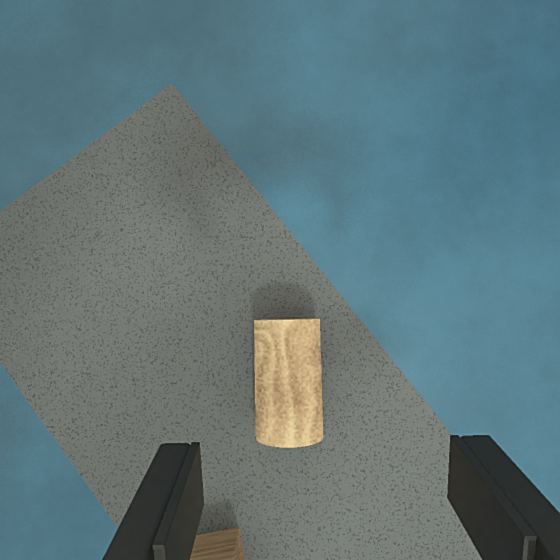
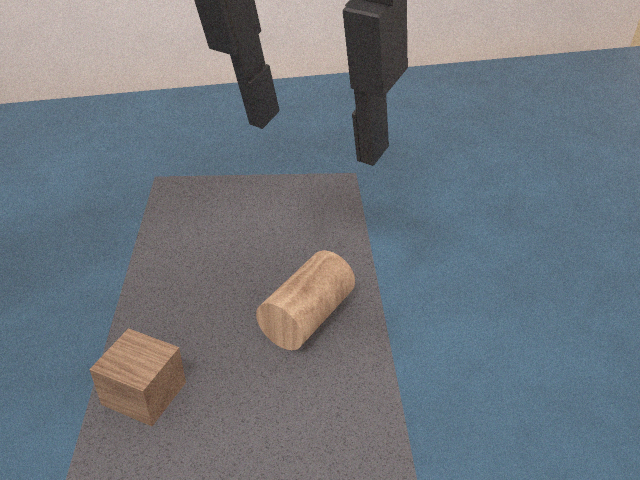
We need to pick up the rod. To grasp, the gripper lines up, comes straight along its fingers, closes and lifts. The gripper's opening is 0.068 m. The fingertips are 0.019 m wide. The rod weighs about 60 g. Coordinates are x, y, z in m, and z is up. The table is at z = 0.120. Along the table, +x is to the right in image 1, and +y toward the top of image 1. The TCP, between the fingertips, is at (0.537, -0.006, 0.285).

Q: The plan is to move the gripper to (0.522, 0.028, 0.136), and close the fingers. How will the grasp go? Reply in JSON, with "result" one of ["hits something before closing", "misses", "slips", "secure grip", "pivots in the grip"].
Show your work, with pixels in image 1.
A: Open fingertips: (226, 328) and (330, 325)
Their height above the table: 0.016 m
Way in: clear.
The fingers overlap it by 0.030 m from their tips.
Width at the pads: 0.042 m
Once gripped, the pads press on it head-on.
Weight: about 60 g
Center of mass: (288, 377)
The pads can hold that.
Answer: {"result": "secure grip"}
